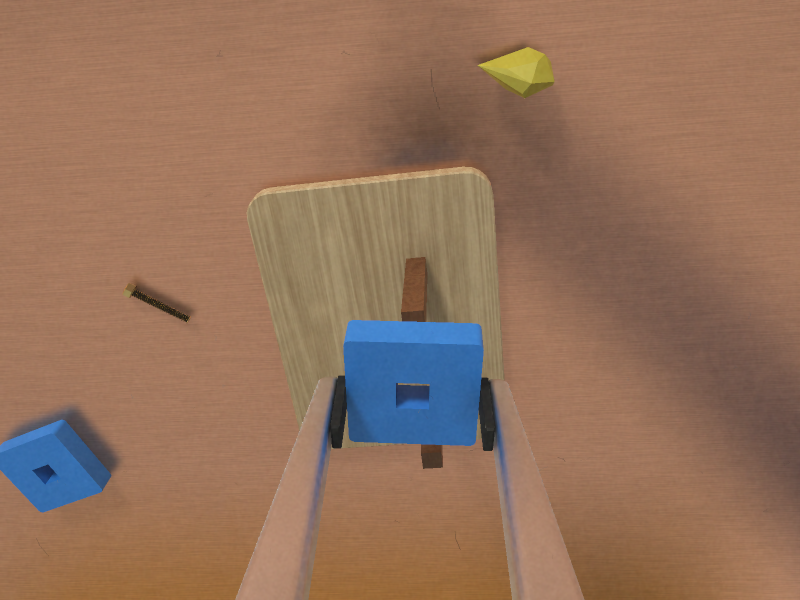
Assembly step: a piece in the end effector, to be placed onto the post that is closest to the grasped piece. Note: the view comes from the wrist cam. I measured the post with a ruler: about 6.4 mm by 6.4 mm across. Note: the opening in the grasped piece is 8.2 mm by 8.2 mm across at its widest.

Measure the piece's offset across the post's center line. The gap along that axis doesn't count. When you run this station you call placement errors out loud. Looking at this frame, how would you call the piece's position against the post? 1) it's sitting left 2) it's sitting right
2

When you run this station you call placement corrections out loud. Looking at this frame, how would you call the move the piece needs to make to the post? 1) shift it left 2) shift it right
1

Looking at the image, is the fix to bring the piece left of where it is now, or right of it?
The fix is to bring it left.

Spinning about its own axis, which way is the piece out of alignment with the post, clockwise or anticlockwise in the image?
It's out clockwise.

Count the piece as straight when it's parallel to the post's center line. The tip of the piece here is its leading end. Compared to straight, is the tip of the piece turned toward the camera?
Yes

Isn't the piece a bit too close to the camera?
No

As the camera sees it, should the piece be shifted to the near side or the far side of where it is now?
the near side
